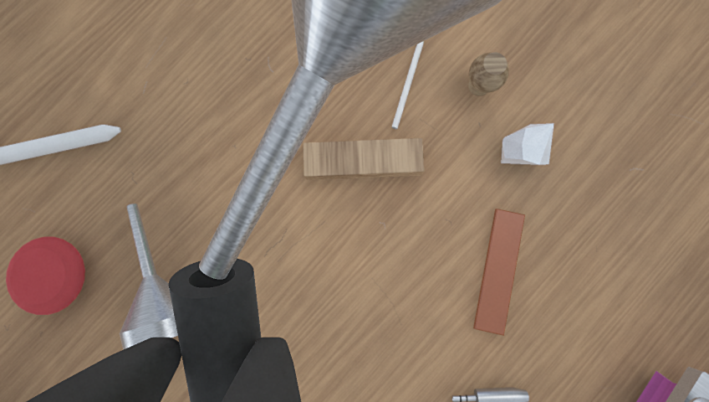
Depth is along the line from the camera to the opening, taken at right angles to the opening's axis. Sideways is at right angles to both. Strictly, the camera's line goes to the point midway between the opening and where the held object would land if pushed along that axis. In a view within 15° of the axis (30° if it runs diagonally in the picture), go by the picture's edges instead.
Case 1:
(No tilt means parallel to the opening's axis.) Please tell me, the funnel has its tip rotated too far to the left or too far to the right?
Too far to the left.
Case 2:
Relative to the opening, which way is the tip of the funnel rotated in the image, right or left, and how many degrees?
Left, 31 degrees
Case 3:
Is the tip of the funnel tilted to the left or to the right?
The tip is tilted to the left.
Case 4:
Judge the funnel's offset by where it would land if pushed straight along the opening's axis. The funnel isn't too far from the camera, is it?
No, it isn't.
